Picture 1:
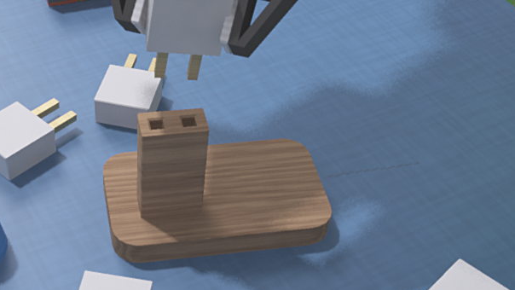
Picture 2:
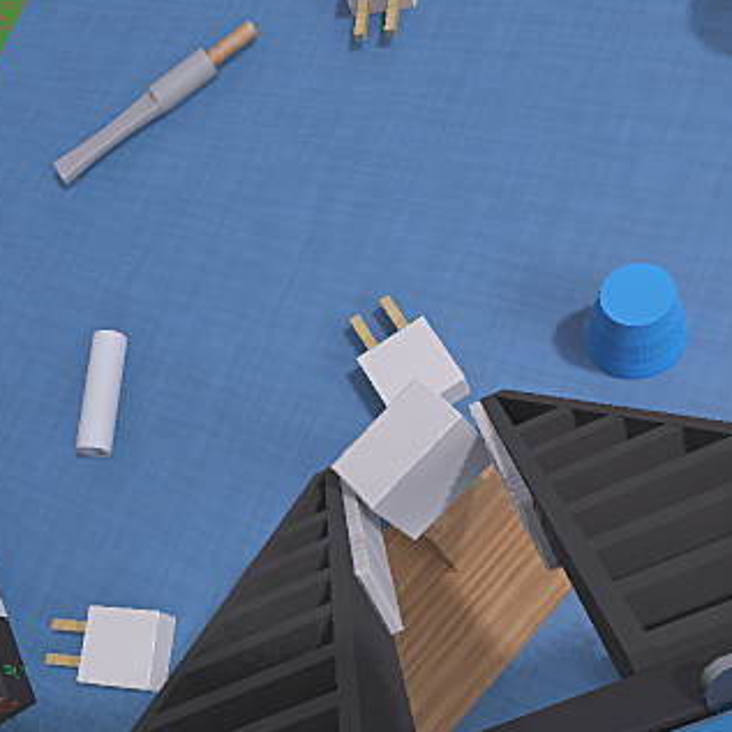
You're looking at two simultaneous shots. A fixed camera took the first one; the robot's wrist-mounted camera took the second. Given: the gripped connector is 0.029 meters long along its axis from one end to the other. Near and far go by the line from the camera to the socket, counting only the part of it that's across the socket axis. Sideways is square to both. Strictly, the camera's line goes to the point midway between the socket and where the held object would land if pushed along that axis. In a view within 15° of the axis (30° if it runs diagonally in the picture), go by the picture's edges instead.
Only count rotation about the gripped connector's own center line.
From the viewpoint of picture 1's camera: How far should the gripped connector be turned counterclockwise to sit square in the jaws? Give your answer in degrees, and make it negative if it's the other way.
-21

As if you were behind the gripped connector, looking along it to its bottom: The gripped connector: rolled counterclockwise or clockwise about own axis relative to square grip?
counterclockwise

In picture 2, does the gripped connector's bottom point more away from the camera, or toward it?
away
